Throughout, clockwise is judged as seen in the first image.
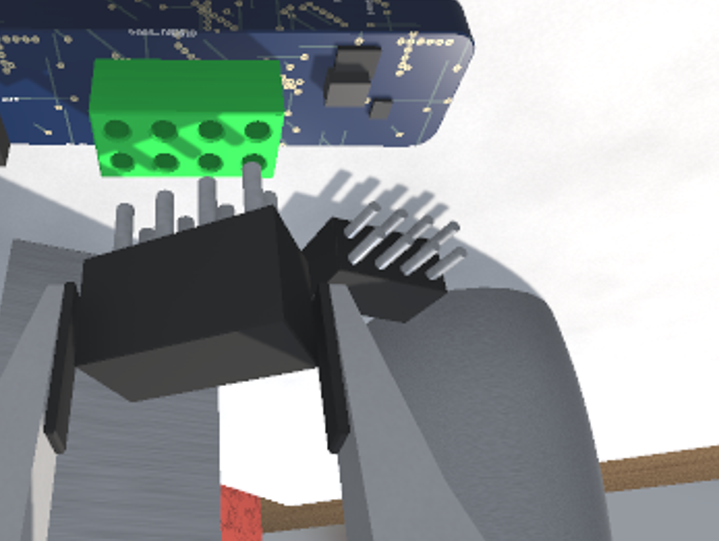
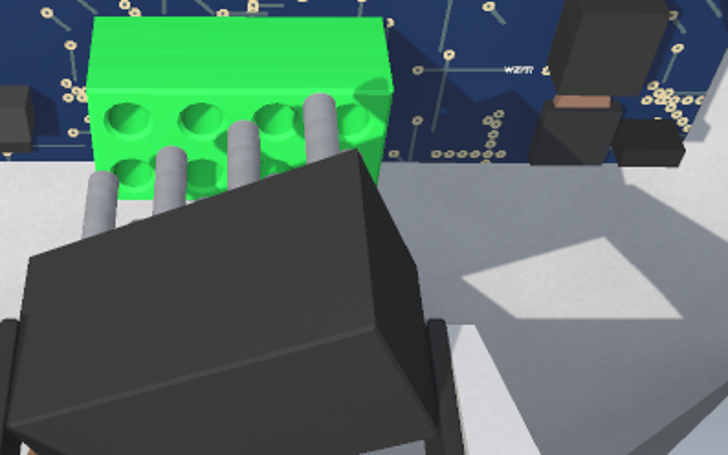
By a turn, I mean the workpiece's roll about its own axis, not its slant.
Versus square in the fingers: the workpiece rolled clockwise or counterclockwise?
Counterclockwise
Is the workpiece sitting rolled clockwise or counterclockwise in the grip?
Counterclockwise
